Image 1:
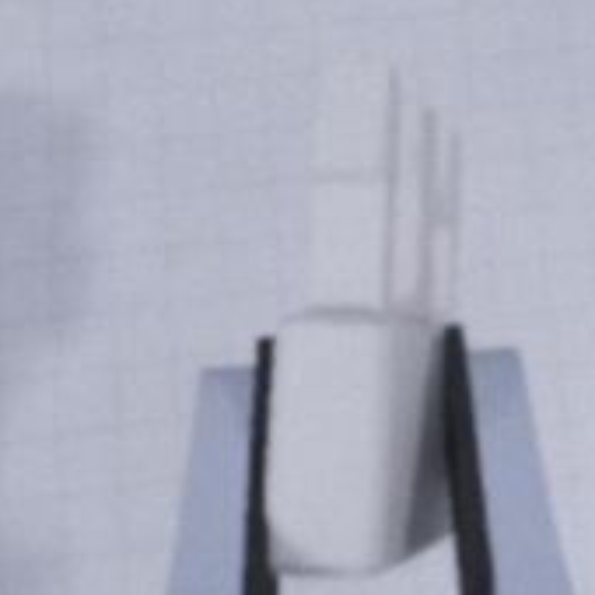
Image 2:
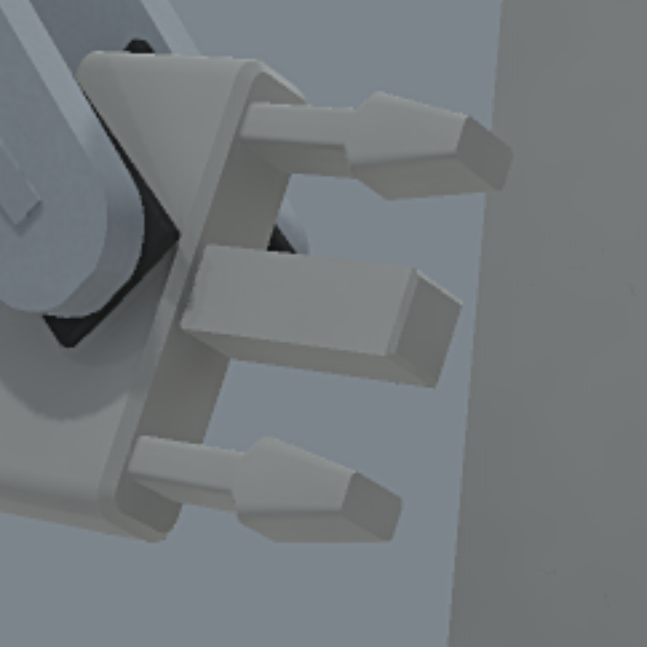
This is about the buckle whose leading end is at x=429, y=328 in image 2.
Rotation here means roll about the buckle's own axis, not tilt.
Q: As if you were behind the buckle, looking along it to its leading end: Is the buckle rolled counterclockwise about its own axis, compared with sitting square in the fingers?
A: Yes
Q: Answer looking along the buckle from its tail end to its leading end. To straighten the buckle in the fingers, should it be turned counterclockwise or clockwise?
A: Clockwise
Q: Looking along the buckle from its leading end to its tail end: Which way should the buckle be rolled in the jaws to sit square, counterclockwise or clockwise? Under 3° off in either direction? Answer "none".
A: Counterclockwise
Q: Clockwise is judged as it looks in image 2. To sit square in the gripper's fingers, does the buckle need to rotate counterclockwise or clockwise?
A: Counterclockwise
